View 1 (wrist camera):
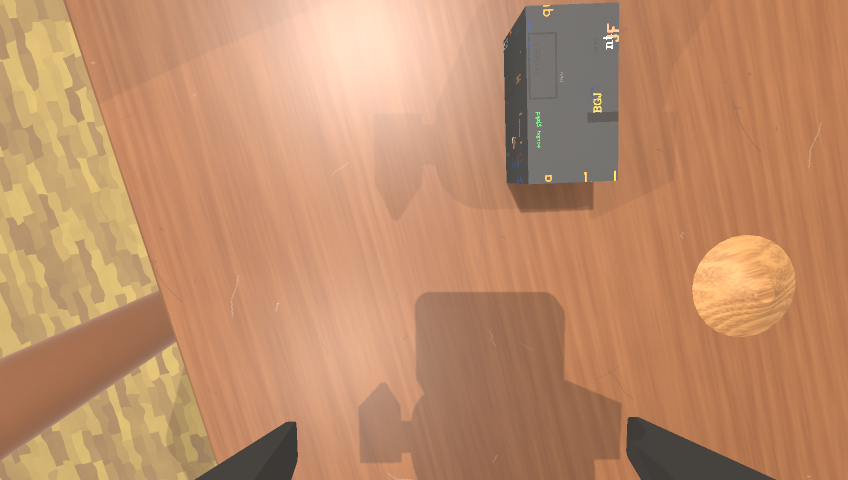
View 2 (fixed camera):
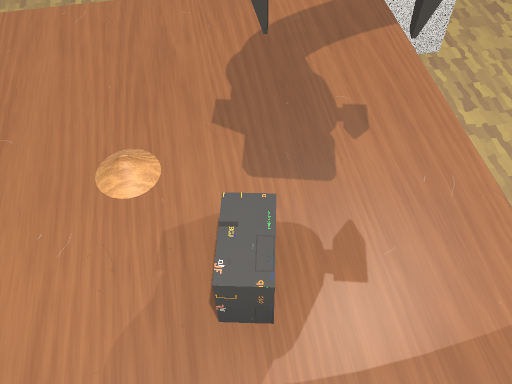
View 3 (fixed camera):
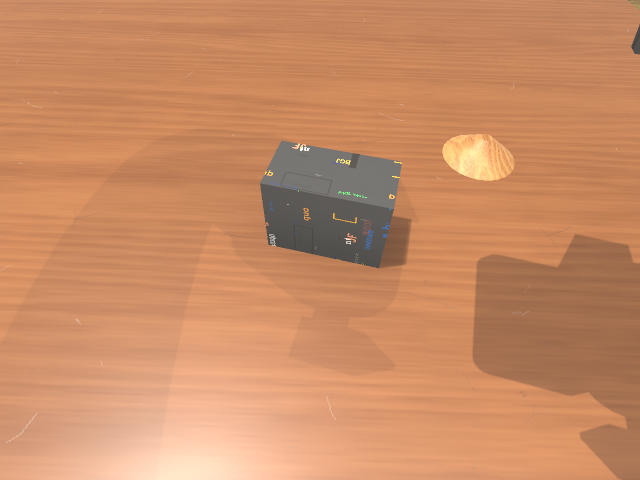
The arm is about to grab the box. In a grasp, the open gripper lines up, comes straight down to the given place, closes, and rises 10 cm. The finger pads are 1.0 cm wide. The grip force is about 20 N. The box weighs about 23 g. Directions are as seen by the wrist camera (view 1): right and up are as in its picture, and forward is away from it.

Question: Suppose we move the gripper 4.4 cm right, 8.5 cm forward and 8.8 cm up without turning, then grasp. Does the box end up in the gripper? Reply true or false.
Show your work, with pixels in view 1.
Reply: Open fingertips: (458, 138) and (652, 136)
Their height above the table: 2.4 cm
Way in: clear.
The fingers overlap it by 2.2 cm from their tips.
Width at the pads: 3.2 cm
Once gripped, the pads press on it head-on.
Weight: about 23 g
Center of mass: (555, 104), 1.3 cm horizontally from the middle of where it's gripped
The pads can hold that.
Answer: true

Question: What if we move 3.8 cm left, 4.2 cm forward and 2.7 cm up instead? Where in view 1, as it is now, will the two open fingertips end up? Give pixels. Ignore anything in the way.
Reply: (209, 304) and (455, 301)

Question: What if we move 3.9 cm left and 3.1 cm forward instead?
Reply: (190, 399) and (454, 396)
